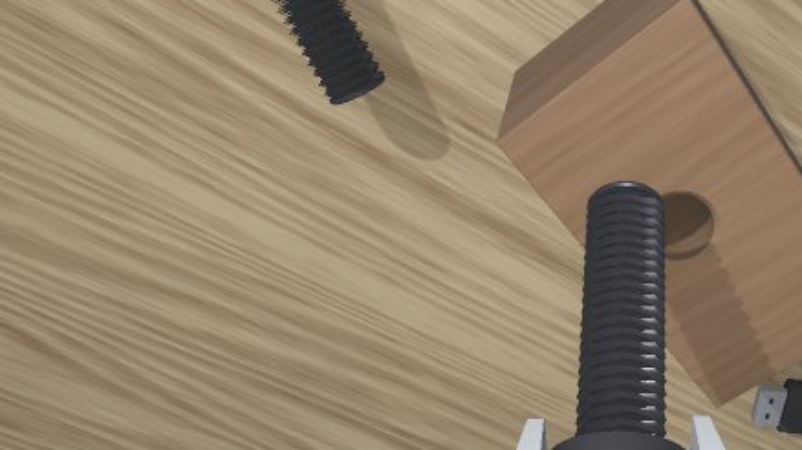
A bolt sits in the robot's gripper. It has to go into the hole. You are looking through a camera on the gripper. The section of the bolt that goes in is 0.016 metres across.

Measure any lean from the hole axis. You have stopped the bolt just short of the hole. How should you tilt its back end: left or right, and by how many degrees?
Right, 7°
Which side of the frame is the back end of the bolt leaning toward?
Left
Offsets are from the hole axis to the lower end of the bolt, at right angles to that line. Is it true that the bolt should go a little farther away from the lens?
Yes
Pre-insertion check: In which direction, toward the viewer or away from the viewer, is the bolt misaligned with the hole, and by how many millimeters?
Toward the viewer, 13.6 mm
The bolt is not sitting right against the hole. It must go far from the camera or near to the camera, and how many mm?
Far from the camera, by 13.6 mm.
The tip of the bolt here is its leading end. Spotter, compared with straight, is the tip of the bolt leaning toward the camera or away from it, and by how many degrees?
Toward the camera, 25°
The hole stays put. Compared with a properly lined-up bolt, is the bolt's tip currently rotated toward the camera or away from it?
The tip is rotated 25° toward the camera.
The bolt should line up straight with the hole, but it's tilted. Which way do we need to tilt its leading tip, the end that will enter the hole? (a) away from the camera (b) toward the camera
a
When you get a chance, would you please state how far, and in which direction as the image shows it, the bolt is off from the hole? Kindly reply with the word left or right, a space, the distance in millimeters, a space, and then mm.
left 10.3 mm
